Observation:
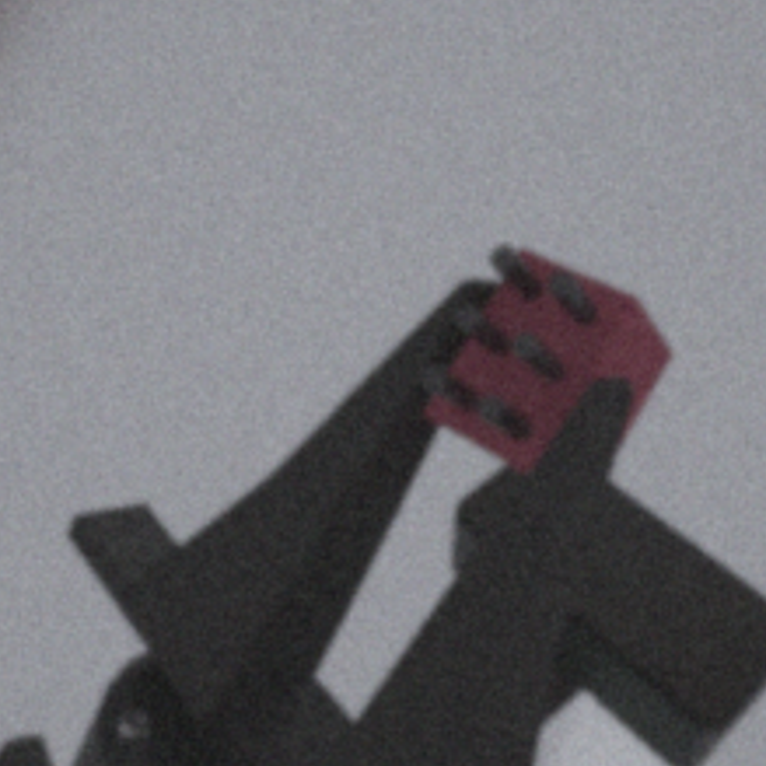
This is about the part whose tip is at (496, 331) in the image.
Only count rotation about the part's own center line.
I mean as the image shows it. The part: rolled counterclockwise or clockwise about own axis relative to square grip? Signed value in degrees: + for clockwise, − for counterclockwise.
-11.2
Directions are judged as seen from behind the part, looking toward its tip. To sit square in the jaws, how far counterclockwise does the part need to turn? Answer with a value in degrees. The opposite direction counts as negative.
11.2
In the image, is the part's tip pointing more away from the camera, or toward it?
Toward
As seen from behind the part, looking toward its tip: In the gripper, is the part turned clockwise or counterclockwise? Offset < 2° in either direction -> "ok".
Clockwise
